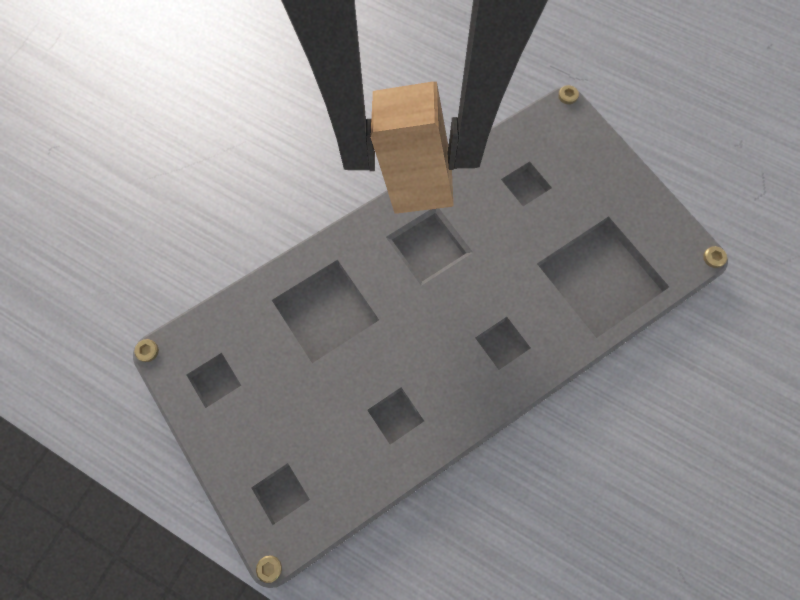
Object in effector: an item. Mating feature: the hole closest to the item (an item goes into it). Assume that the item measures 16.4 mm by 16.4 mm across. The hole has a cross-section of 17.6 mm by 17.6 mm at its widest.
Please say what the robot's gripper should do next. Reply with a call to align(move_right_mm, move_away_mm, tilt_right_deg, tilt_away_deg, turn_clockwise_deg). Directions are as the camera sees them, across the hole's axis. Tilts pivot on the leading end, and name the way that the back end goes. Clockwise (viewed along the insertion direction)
align(2.8, -3.3, 12, -13, -33)
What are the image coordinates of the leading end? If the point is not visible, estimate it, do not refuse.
x=424, y=189
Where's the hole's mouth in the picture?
x=429, y=244
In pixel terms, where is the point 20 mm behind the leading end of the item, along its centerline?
x=411, y=137
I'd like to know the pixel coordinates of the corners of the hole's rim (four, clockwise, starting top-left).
x=391, y=238, x=435, y=210, x=467, y=251, x=422, y=279
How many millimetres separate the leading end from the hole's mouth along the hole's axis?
30.6 mm
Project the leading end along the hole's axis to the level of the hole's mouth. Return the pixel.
x=421, y=234
